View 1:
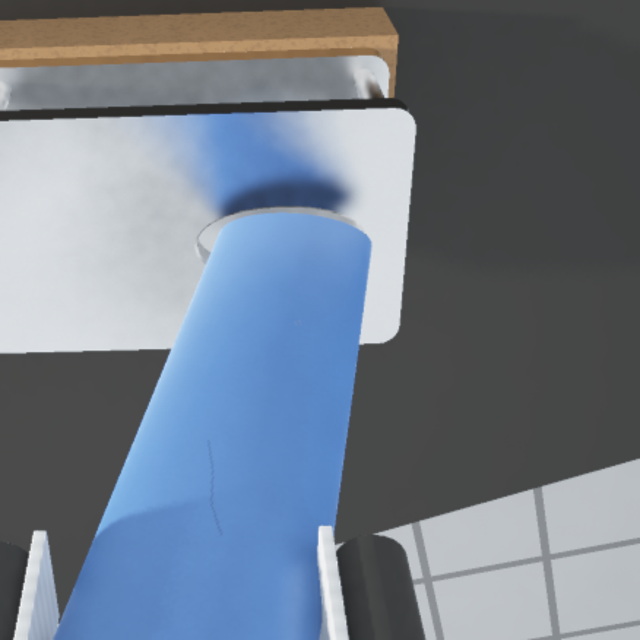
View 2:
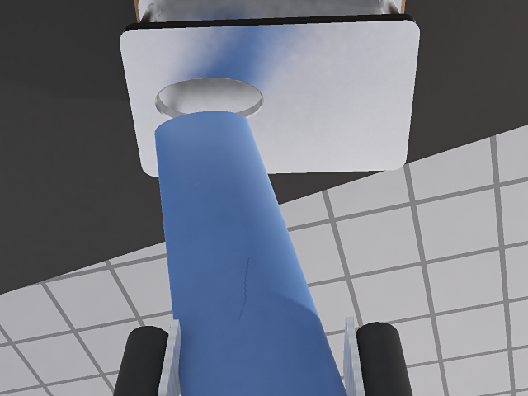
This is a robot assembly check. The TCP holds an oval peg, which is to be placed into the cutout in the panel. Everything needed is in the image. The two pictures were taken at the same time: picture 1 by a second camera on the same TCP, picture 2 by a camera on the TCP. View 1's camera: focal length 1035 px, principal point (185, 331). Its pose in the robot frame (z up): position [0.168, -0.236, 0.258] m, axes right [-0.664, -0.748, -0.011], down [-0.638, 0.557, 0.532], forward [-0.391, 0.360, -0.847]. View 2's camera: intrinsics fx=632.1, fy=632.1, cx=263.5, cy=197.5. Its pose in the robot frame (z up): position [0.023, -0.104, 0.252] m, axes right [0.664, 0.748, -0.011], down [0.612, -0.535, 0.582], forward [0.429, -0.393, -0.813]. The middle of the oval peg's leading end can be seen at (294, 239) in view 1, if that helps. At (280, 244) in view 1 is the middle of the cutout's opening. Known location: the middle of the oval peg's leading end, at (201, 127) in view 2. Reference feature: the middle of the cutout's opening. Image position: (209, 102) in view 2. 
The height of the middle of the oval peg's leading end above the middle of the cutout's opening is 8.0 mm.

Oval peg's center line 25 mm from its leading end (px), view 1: (277, 302)
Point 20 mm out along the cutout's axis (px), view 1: (287, 291)
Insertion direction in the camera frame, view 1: [0.01, -0.53, 0.85]
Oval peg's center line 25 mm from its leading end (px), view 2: (211, 168)
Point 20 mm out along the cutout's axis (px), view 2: (203, 132)
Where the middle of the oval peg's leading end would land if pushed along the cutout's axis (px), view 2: (204, 115)
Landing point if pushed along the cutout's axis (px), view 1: (291, 221)

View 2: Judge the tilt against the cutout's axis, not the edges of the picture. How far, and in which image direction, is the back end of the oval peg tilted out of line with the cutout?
11° to the right

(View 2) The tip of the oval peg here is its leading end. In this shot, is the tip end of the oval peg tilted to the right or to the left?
It's tilted to the left.

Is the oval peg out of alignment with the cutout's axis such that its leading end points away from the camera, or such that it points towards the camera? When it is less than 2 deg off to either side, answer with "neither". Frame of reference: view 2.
Away

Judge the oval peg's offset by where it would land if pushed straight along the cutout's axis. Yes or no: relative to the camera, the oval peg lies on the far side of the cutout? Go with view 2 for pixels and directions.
Yes

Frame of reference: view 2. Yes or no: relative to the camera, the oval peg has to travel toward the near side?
Yes

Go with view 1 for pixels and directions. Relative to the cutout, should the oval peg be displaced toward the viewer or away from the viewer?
Away from the viewer

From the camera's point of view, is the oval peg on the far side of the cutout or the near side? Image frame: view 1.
The near side

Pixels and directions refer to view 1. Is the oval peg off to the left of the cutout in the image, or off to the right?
It's off to the right.

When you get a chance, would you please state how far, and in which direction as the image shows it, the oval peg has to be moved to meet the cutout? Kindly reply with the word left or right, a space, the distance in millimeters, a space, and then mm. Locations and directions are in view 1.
left 2.9 mm
